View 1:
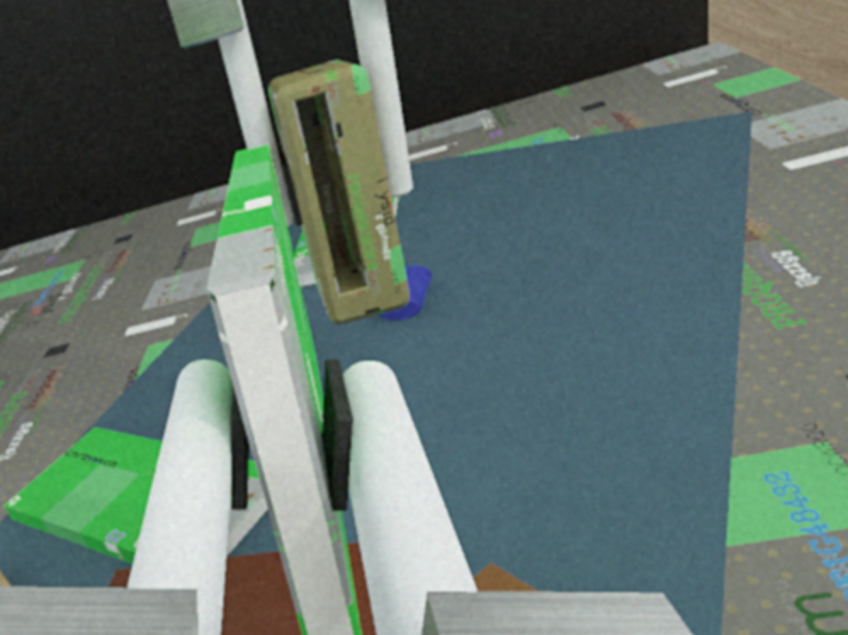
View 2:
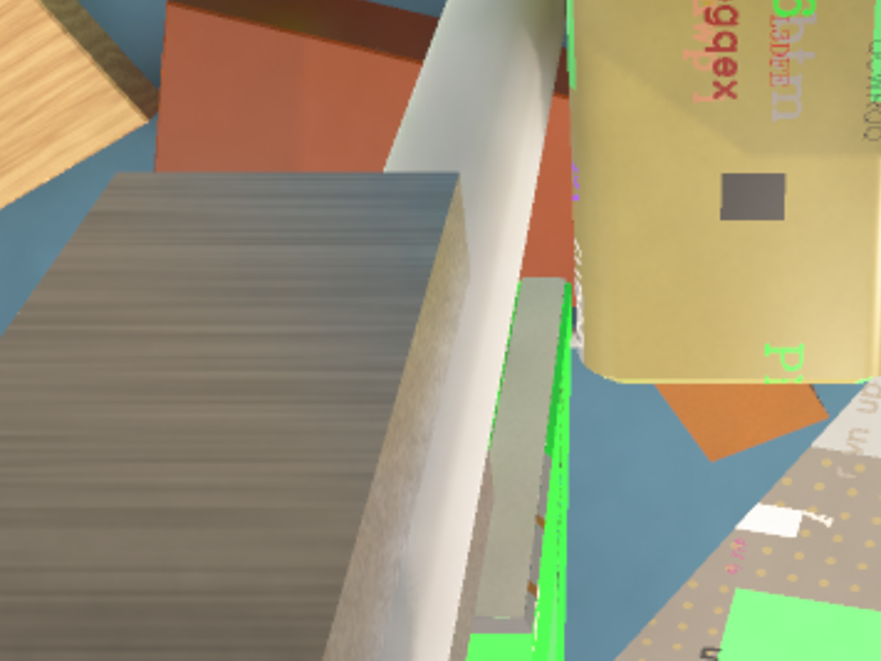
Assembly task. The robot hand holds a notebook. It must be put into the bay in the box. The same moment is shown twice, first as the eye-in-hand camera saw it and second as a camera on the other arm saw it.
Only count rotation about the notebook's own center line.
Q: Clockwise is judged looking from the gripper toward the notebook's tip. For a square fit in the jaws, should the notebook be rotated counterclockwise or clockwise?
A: clockwise
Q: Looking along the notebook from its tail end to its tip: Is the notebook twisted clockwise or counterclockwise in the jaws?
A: counterclockwise
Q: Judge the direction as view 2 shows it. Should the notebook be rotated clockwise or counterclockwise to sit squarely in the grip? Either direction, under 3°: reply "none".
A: counterclockwise
